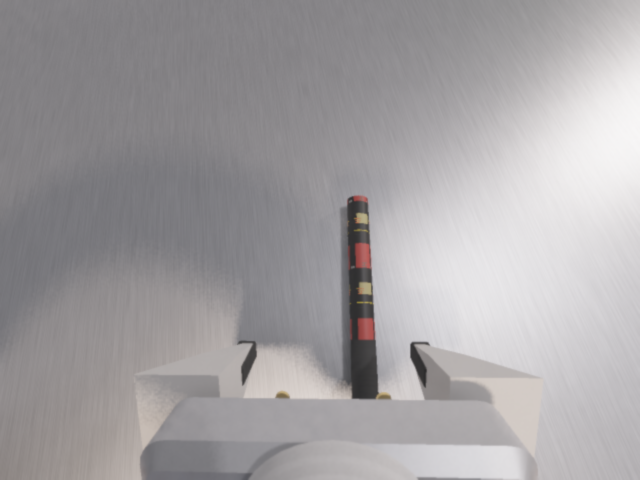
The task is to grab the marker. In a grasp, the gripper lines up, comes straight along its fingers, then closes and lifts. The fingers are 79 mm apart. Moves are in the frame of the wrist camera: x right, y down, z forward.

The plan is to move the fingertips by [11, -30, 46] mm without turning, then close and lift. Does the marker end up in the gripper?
Yes.

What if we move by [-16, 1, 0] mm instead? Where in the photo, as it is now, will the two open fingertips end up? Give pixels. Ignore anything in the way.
[226, 351] and [378, 352]

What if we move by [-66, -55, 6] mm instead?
[138, 242] and [283, 241]

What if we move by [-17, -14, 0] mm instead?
[224, 322] and [376, 322]

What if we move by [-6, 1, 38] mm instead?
[259, 328] and [381, 328]
